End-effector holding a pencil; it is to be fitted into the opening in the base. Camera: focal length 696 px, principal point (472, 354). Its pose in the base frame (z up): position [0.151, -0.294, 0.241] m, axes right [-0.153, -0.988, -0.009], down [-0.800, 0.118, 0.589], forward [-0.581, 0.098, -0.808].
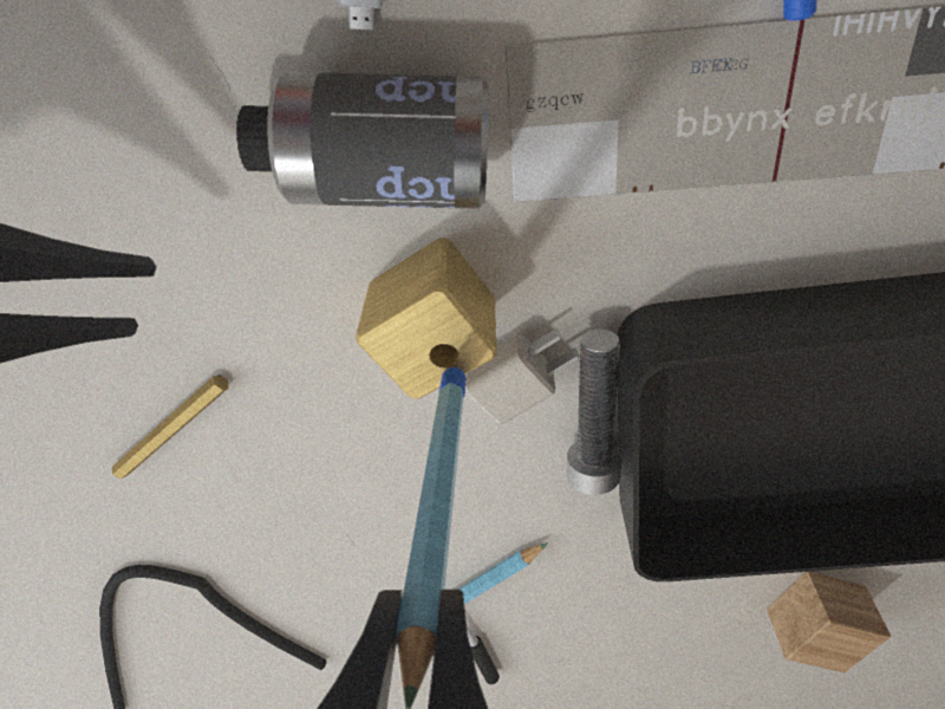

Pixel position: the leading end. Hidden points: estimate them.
(453, 377)

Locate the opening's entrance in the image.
(444, 356)

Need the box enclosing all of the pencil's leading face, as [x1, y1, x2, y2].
[444, 368, 463, 386]

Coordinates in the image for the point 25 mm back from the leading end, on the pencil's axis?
(449, 407)

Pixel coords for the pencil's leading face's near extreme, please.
(454, 368)

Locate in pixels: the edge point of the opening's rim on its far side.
(443, 368)

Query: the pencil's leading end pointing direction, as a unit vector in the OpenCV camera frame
[0.03, -0.37, 0.93]

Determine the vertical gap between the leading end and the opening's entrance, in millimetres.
1

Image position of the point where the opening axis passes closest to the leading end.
(444, 357)

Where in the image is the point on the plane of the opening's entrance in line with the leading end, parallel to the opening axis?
(454, 376)

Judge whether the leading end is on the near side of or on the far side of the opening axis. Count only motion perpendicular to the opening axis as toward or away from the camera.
far side

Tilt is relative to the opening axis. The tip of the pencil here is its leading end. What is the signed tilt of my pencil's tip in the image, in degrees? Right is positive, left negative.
2°

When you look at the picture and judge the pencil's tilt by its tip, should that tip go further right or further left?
The tip should go further left.

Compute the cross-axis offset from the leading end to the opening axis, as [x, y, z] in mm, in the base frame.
[9.6, 2.0, 0.0]

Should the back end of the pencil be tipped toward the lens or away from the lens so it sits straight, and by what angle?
Away from the lens, 14°

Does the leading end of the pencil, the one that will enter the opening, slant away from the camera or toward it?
away

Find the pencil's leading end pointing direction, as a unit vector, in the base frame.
[-0.25, 0.02, -0.97]

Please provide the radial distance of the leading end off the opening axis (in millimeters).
10
